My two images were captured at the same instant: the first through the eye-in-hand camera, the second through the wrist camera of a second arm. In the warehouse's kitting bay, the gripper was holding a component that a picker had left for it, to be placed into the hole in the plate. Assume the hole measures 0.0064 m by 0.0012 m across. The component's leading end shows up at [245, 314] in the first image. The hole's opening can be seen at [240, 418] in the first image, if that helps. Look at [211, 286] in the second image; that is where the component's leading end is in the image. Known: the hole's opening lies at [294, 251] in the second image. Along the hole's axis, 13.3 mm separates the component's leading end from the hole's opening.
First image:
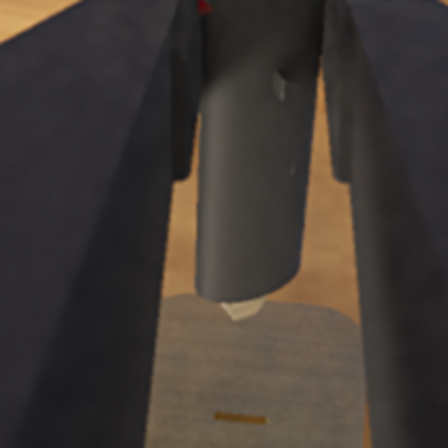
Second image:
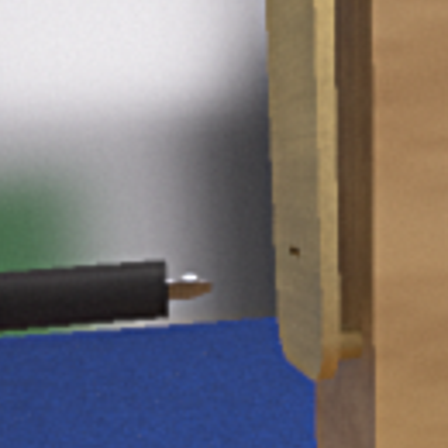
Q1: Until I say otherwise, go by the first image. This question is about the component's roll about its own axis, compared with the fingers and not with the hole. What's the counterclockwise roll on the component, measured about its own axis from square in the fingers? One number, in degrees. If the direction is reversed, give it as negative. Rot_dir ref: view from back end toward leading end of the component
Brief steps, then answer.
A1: Across its leading end, its midline runs from [233, 319] to [257, 310]
Square in the fingers, that would run from [232, 314] to [259, 315]
So it's rolled about 28° counterclockwise
Answer: +28

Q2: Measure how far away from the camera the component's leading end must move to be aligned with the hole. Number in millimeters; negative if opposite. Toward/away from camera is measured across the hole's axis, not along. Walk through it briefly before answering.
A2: The first image: leading end at [245, 314], hole at [240, 418]
The second image: leading end at [211, 286], hole at [294, 251]
Let g be the gap along the axis, d the offset away from the first image's camera, and s the offset to the right in the first image
s ≈ 0.7 mm
In the first image it looks 11.3 mm out along the axis: 0.6 g + 0.8 d = 11.3
In the second image it looks 13.0 mm out along the axis: 0.97 g - 0.01 d + 0.23 s = 13.0
Solving: g = 13.3 mm, d = 4.2 mm
Answer: -4.2

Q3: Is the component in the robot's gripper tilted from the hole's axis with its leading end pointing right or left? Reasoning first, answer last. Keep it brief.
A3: Leading end at [245, 314]
30 mm back along its center line: [258, 115]
If it were straight, that would be at [244, 114]
The difference has a component of 14.2 px right
At about 9.87 px/mm, that's 14.2 / 9.87 = 1.4 mm
Its back end leans asin(1.4 / 30) = 3° that way, so its leading end points left
Answer: Left

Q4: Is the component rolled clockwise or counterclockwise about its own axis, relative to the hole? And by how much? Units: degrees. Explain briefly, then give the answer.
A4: Across its leading end, its midline runs from [233, 319] to [257, 310]
Matched to the hole, that would run from [232, 313] to [259, 316]
So it's rolled about 35° counterclockwise
Answer: Counterclockwise, 35°
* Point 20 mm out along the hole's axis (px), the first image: [239, 302]
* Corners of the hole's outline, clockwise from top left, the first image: [214, 411], [267, 416], [266, 425], [213, 419]
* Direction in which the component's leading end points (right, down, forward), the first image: [-0.06, 0.81, 0.58]
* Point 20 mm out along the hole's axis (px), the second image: [165, 261]
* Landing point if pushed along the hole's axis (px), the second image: [295, 279]
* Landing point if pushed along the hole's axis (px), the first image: [246, 389]

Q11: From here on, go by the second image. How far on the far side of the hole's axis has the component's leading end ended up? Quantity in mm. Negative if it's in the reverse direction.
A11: +0.5
